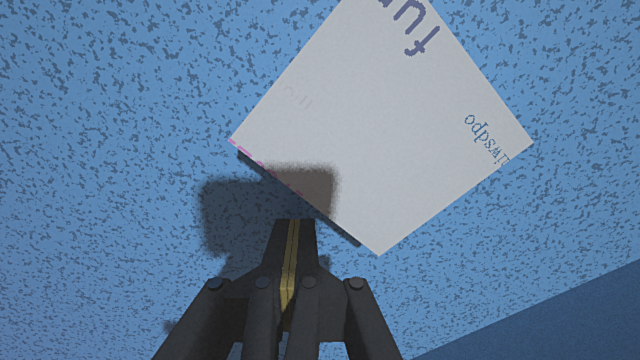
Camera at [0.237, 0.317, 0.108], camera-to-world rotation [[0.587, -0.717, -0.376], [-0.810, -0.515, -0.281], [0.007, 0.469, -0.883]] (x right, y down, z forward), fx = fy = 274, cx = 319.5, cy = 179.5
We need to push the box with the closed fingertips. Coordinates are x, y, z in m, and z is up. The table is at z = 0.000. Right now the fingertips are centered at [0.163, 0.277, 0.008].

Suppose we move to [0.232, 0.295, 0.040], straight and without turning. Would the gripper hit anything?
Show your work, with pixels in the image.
Path of the gripper's tip: [296, 238] to [379, 113]
Height above the table: 0.008 m to 0.040 m
After 0.010 m, a finger hits the box at [335, 222].
Answer: Yes
